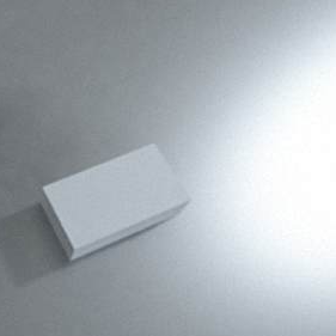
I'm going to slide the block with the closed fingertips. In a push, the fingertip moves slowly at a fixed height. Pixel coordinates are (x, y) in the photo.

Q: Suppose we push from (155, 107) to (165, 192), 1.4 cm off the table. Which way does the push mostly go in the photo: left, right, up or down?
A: down

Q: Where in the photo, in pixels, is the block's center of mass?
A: (112, 200)

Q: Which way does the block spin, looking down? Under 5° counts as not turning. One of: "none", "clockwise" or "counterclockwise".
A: clockwise
